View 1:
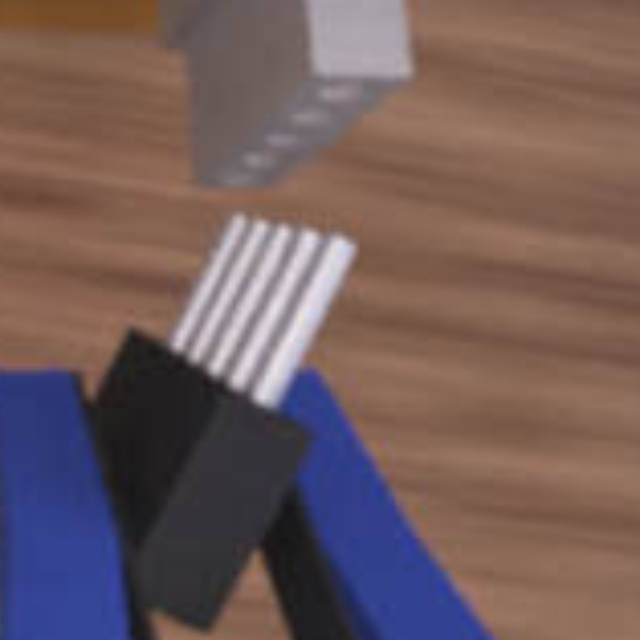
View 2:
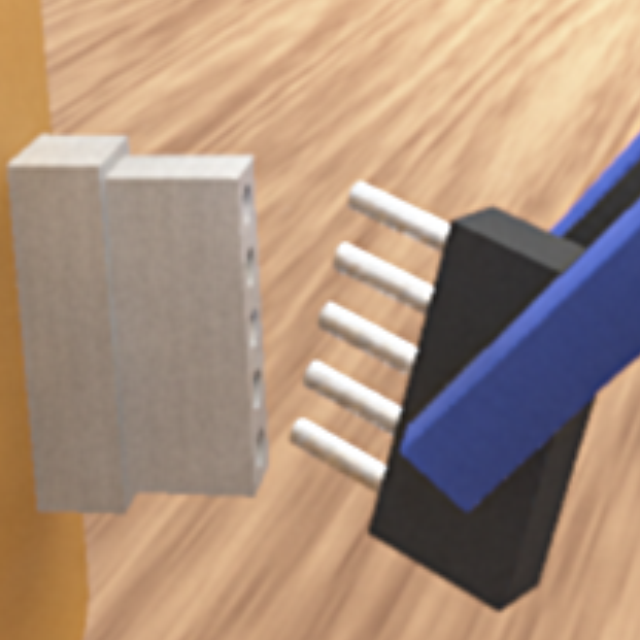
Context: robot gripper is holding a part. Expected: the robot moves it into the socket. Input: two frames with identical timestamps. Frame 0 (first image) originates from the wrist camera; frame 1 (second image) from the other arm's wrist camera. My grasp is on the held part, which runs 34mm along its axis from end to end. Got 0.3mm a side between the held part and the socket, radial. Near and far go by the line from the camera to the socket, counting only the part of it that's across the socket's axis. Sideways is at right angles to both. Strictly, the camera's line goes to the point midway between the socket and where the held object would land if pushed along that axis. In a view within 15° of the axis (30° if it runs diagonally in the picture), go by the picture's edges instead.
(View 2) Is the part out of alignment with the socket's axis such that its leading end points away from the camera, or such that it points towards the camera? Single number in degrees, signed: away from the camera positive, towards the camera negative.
21

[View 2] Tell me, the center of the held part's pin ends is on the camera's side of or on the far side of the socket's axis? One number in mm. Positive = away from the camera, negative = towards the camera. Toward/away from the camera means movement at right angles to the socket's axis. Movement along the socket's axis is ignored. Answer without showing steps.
-3

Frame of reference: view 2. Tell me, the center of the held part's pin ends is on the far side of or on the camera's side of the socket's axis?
camera's side

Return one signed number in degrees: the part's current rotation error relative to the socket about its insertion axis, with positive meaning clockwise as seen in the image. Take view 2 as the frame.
2

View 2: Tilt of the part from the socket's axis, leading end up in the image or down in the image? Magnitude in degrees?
23° up

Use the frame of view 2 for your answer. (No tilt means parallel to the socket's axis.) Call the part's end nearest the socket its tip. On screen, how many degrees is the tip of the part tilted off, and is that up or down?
23°, up

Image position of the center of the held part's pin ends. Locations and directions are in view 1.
[285, 228]

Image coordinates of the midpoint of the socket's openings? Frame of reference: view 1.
[291, 138]

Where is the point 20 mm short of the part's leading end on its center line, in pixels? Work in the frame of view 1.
[189, 418]

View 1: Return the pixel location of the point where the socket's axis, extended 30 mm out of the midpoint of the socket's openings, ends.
[309, 451]

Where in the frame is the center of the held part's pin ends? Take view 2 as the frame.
[325, 316]

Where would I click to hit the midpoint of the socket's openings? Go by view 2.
[254, 327]

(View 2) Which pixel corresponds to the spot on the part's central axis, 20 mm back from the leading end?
[461, 388]

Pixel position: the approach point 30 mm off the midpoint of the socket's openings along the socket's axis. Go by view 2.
[498, 333]

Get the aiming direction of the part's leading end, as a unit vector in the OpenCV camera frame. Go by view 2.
[-0.78, -0.36, 0.51]

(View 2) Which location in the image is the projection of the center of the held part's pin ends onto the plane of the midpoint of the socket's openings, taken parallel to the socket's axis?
[249, 314]

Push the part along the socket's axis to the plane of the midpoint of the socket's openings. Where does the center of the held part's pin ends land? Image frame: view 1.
[278, 131]
